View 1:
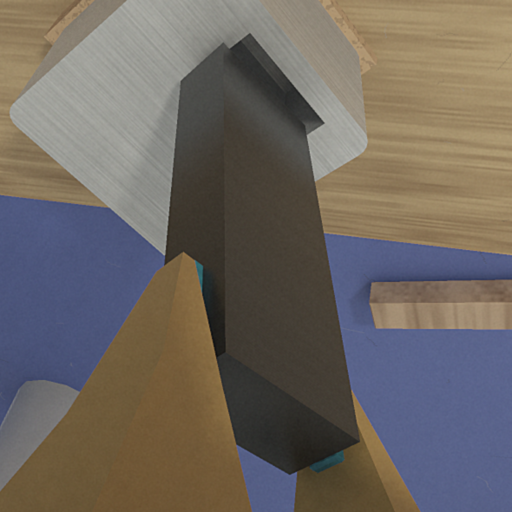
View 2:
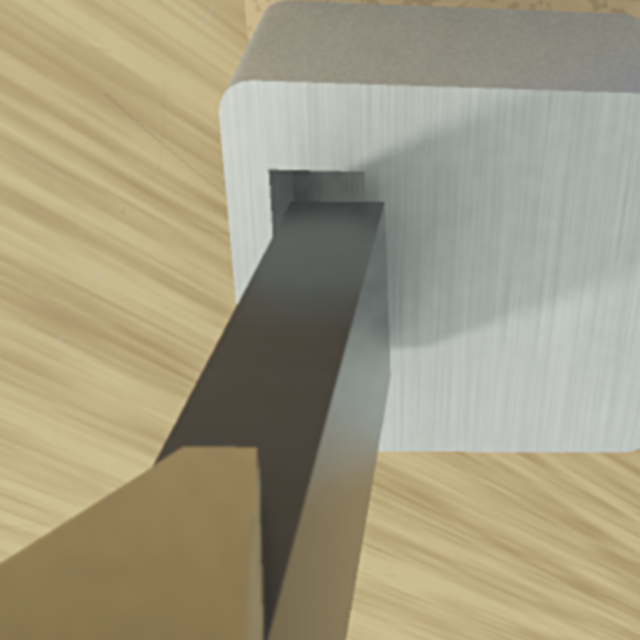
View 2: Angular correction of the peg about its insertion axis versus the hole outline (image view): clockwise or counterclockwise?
clockwise
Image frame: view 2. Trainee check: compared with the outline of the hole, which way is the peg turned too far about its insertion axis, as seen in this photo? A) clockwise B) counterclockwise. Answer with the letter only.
B
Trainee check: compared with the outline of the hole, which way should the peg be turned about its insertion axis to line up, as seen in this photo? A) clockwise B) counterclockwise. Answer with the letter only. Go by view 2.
A
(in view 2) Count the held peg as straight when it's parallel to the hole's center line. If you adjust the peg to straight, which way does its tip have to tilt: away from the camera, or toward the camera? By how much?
Toward the camera, 4 degrees
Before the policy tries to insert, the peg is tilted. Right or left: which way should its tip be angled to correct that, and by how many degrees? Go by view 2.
Left, 5 degrees
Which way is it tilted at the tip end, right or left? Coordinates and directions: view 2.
right
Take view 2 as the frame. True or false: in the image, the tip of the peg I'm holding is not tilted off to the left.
True
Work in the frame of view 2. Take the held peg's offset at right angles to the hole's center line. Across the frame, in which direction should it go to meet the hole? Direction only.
left
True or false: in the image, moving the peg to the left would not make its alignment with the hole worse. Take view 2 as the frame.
True
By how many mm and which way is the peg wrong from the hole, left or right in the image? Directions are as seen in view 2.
4 mm right
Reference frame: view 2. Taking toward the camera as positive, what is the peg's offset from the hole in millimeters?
-3 mm
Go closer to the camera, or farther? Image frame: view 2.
Closer.
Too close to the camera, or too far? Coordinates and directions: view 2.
Too far.
